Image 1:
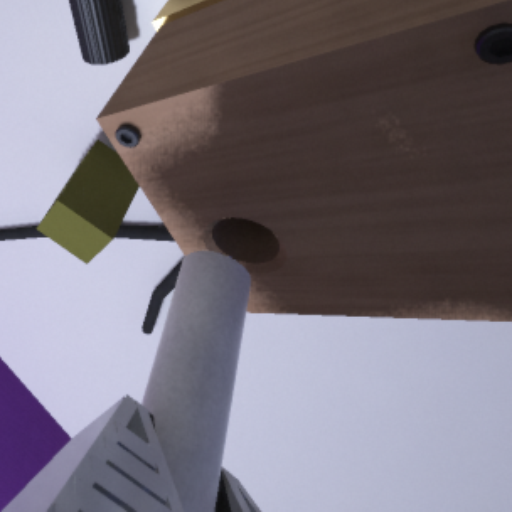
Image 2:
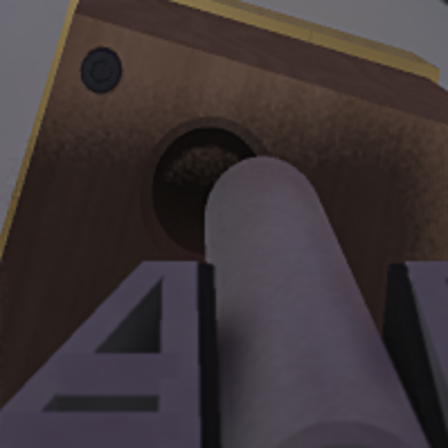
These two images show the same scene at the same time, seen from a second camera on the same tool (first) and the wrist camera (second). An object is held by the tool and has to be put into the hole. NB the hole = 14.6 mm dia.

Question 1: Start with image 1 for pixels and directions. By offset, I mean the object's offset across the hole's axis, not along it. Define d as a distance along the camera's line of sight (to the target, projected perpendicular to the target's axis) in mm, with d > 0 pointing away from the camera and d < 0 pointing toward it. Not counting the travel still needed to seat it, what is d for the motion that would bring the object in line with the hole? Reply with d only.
3.4
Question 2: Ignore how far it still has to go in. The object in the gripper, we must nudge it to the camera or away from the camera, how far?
Away from the camera, 3.4 mm.
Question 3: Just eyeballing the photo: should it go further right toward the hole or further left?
It should go further right.
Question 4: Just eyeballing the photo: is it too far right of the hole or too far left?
It's too far left.
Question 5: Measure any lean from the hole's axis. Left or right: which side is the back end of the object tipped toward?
Right
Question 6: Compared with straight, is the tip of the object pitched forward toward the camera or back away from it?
The tip is pitched forward toward the camera.
